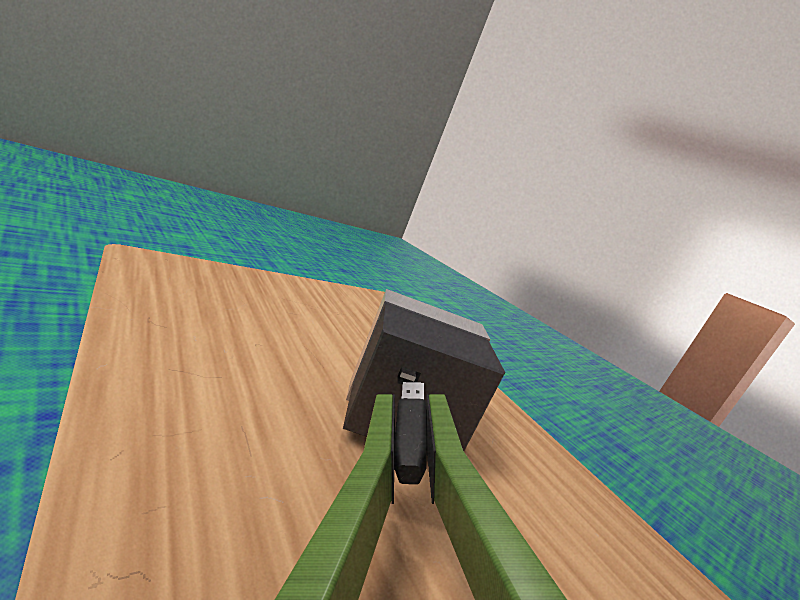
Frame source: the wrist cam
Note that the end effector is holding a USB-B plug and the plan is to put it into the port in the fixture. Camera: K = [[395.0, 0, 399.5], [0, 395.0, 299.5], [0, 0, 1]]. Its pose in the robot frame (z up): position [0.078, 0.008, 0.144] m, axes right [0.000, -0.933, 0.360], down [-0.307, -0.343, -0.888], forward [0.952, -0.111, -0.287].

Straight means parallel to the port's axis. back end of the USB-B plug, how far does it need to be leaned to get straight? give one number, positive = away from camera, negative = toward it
-8°

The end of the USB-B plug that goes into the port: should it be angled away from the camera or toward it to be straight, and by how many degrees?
Away from the camera, 8°

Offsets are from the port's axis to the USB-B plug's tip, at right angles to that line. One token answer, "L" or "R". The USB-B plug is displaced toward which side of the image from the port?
R

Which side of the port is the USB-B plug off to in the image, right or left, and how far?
Right, 2 mm

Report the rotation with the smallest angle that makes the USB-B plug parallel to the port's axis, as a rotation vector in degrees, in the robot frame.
[0, 9, 0]

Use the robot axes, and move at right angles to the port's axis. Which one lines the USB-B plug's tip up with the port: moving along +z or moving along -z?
-z

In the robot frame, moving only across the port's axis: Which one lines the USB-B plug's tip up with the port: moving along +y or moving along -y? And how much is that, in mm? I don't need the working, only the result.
1 mm +y

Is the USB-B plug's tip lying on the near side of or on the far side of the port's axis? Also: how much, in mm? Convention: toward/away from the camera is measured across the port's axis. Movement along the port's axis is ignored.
1 mm to the near side

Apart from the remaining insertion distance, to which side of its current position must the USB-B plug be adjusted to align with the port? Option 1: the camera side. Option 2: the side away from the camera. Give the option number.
2

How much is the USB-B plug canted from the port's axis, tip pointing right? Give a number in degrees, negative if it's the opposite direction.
4

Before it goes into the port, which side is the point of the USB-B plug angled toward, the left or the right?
It's angled toward the right.

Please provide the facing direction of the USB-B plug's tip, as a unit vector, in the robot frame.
[0.99, -0.01, 0.15]

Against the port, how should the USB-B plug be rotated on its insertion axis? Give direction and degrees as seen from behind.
Clockwise 21°

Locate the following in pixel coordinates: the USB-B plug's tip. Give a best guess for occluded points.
(413, 389)

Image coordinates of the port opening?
(407, 377)

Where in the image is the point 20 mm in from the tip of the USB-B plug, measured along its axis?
(411, 427)

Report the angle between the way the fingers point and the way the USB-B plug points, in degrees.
9

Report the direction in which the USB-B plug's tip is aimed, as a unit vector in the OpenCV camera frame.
[0.06, -0.44, 0.90]

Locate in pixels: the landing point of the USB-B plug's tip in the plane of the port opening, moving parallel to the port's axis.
(412, 375)

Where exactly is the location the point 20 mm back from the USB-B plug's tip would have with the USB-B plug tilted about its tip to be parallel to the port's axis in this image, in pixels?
(415, 420)

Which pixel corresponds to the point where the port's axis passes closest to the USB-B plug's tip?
(408, 392)

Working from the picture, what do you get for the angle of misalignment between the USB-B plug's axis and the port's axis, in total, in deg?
9
